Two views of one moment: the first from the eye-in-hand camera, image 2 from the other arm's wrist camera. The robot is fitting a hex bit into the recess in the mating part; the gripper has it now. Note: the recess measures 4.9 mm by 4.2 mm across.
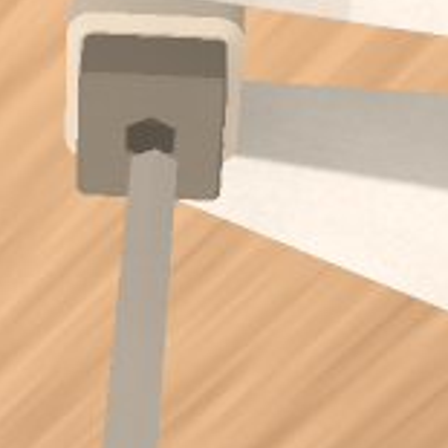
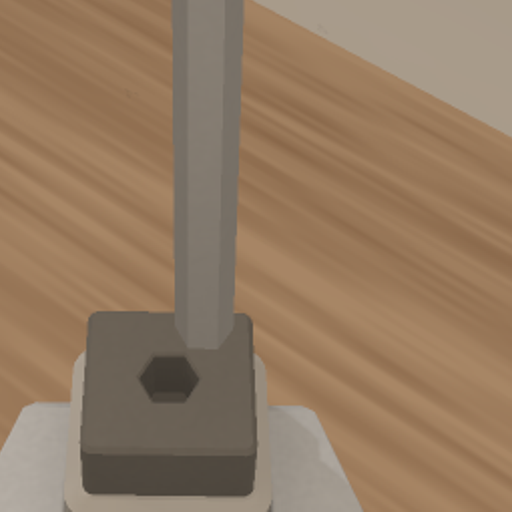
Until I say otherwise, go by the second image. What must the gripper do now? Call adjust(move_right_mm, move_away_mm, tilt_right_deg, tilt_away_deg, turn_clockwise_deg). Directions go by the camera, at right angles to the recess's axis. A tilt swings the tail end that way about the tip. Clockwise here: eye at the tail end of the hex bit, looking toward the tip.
adjust(-2.6, 0.4, 1, -1, -4)
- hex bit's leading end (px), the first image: (153, 167)
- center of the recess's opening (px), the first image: (150, 140)
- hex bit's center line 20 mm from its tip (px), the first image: (139, 330)
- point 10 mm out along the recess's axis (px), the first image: (146, 211)
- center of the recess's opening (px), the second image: (169, 377)
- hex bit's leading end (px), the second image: (203, 329)
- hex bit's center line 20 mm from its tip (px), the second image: (206, 148)
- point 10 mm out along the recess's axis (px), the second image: (170, 301)
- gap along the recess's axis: 7 mm
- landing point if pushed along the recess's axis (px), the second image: (201, 382)
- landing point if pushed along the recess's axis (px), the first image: (155, 117)
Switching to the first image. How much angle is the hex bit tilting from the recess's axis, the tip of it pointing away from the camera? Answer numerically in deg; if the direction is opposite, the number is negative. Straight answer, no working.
-1
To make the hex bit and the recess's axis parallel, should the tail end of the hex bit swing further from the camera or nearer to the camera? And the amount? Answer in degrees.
1° nearer
